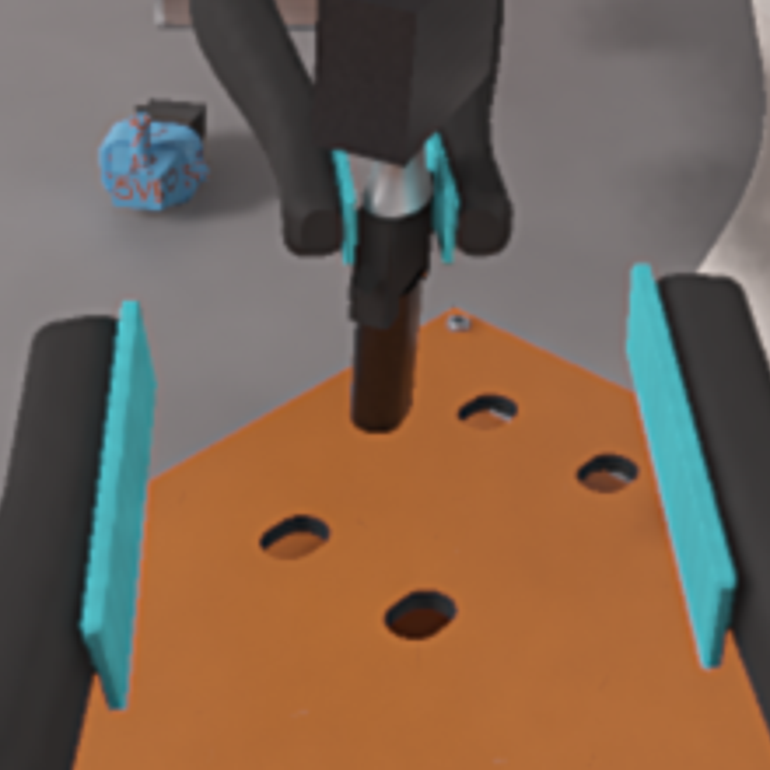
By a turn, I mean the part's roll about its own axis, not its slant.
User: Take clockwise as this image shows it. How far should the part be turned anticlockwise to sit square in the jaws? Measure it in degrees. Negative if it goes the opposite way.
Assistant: 28
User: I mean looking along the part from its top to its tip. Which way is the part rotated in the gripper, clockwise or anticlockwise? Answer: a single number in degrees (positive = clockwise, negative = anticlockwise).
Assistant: 28
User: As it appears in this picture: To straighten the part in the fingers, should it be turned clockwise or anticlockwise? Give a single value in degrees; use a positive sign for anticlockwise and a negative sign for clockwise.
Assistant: 28
